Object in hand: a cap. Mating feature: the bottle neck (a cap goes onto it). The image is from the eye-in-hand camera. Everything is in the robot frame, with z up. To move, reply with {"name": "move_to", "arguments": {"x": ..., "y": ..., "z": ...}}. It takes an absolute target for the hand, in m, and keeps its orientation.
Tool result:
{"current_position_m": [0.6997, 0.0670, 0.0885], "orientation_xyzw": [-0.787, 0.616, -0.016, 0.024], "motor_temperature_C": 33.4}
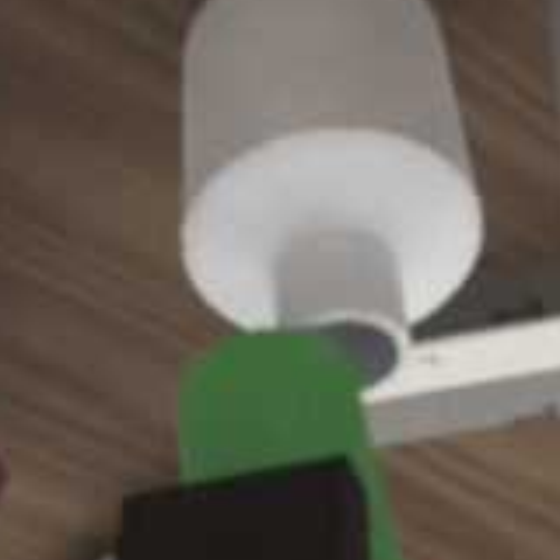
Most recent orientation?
[-0.787, 0.616, -0.016, 0.024]
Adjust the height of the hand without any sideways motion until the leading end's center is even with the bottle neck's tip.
{"name": "move_to", "arguments": {"x": 0.6997, "y": 0.0670, "z": 0.0870}}
